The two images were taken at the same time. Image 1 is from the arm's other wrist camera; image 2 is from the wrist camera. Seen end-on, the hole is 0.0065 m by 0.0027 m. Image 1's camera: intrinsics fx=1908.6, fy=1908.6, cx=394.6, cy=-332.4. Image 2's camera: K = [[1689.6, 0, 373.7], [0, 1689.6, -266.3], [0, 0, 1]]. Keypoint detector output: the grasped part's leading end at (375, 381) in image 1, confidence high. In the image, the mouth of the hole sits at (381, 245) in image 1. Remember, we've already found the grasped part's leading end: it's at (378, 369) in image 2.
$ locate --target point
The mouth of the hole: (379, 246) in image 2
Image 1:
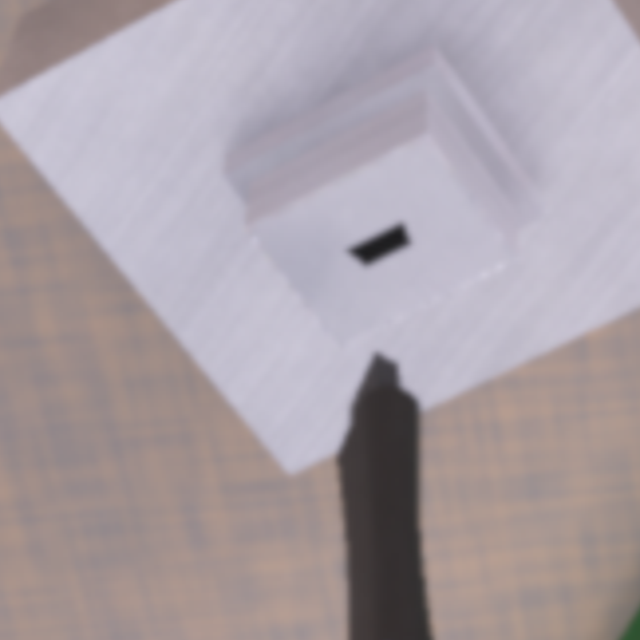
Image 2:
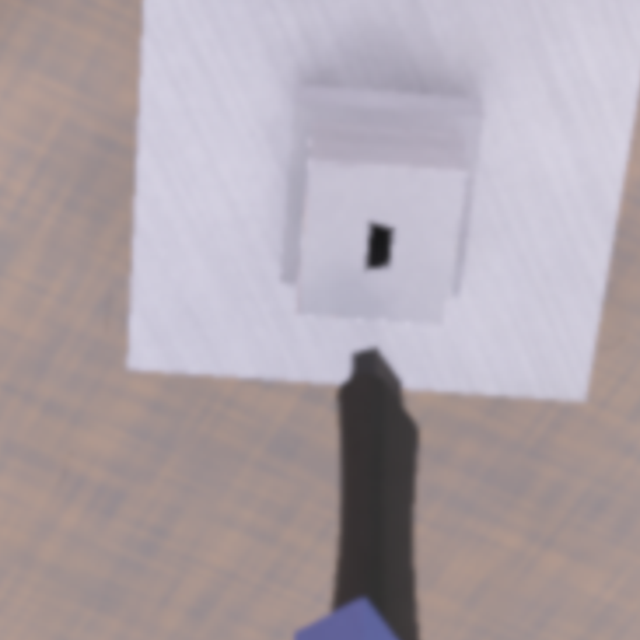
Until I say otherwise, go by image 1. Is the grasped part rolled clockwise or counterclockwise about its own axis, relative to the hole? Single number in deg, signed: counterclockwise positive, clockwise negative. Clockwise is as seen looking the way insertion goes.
37
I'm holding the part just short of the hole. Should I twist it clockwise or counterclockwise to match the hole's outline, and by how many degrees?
Clockwise, 37 degrees.
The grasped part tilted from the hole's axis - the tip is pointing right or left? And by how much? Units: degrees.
Left, 3 degrees
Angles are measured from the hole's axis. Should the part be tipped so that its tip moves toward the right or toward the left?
Its tip should move toward the right.
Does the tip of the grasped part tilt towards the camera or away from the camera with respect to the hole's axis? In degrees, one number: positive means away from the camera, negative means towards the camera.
3
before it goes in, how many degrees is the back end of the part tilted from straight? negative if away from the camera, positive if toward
+3°
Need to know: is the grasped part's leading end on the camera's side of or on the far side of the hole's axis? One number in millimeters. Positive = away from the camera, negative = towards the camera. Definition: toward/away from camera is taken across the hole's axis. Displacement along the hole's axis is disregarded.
-0.1
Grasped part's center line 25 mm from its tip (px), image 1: (386, 607)
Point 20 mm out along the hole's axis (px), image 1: (375, 397)
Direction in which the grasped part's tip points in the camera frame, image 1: [-0.04, -0.31, 0.95]
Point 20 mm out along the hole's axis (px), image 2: (380, 383)
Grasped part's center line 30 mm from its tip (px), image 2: (376, 613)
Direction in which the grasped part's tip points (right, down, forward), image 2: [0.01, -0.29, 0.96]
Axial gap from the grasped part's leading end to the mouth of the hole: 18.2 mm
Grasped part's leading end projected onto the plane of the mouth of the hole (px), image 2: (378, 246)
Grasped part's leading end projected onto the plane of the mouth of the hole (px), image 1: (380, 245)
